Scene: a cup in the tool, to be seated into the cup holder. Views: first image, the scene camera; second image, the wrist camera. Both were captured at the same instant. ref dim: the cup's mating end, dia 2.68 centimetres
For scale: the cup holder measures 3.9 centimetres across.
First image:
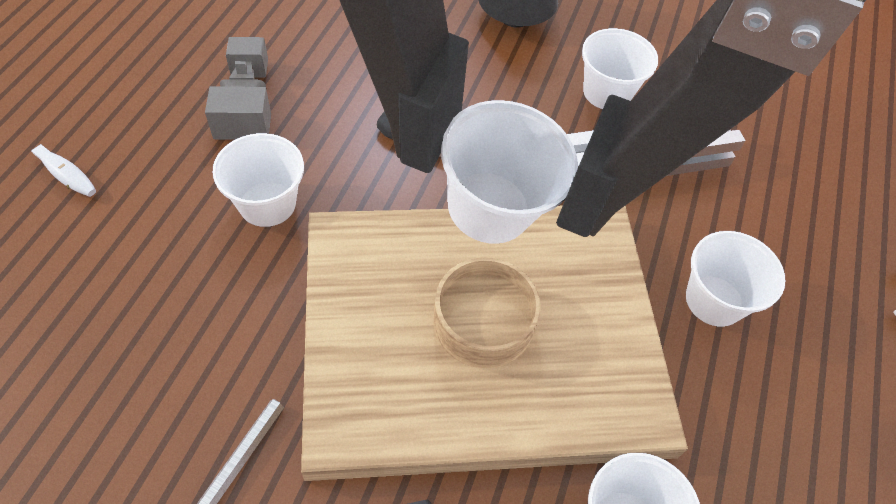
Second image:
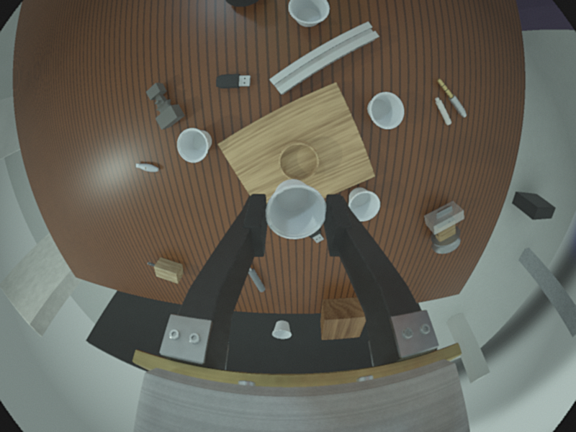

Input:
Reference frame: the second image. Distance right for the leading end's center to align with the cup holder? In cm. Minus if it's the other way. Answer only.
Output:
0.5

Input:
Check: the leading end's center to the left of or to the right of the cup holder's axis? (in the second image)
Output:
left

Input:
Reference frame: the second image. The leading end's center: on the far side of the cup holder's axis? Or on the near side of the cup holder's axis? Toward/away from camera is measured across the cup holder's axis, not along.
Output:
far side

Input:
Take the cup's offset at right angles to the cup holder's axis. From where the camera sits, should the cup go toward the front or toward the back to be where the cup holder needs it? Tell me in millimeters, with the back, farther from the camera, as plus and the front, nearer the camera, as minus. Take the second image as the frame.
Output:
-7 mm

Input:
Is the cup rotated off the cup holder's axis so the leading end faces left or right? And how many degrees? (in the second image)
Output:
left, 7 degrees

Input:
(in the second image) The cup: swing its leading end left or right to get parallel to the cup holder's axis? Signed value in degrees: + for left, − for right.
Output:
-7
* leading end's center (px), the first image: (489, 207)
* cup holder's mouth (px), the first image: (488, 301)
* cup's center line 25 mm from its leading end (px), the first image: (508, 160)
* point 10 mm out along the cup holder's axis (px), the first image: (490, 289)
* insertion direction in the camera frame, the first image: [-0.06, 0.54, 0.84]
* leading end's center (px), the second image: (292, 195)
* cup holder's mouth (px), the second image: (298, 162)
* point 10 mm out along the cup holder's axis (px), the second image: (298, 165)
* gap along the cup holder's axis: 7.0 cm
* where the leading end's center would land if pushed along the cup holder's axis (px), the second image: (293, 168)
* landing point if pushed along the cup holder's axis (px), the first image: (469, 310)
